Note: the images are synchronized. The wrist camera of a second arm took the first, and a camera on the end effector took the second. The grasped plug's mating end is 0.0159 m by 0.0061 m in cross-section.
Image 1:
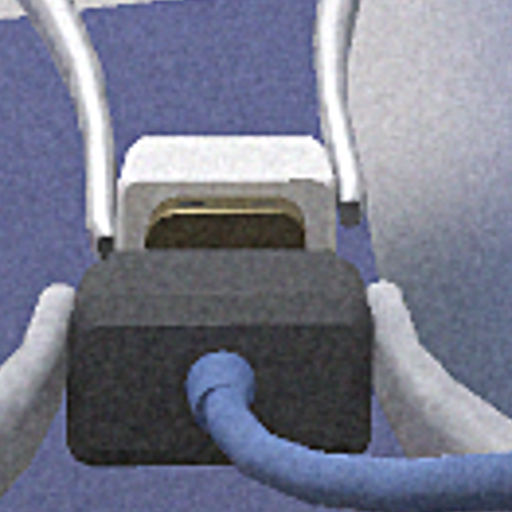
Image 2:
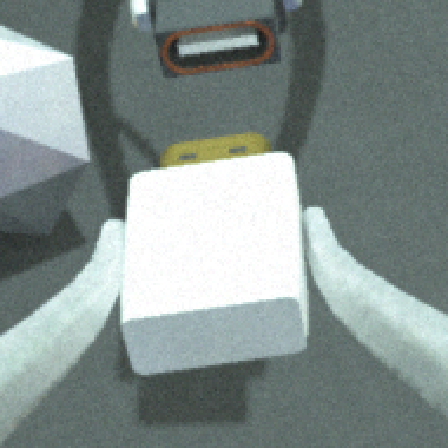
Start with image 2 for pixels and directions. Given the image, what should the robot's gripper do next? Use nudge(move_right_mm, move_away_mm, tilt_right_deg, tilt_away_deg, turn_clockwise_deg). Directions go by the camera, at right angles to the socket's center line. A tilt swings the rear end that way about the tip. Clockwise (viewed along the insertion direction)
nudge(0.3, -0.2, 0, 0, 0)
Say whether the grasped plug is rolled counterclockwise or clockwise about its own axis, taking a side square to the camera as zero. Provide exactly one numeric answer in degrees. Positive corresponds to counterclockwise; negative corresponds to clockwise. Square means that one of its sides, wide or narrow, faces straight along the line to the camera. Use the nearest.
9.5
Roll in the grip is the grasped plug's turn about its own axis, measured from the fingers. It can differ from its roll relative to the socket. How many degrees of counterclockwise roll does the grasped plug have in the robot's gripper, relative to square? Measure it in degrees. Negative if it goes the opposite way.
7.6
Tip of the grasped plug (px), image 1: (226, 241)
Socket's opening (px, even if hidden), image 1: (222, 305)
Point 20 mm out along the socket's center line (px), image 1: (222, 253)
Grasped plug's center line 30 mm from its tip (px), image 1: (227, 184)
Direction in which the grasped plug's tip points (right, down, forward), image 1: [0.09, -0.02, -1.00]
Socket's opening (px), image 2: (218, 47)
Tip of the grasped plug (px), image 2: (216, 153)
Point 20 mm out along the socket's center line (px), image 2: (218, 126)
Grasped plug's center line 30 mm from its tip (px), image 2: (215, 315)
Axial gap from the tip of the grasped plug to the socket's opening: 26.0 mm
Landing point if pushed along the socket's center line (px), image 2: (216, 48)
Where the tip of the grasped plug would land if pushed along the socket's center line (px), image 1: (226, 307)
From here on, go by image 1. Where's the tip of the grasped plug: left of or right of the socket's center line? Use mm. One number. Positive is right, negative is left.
0.3
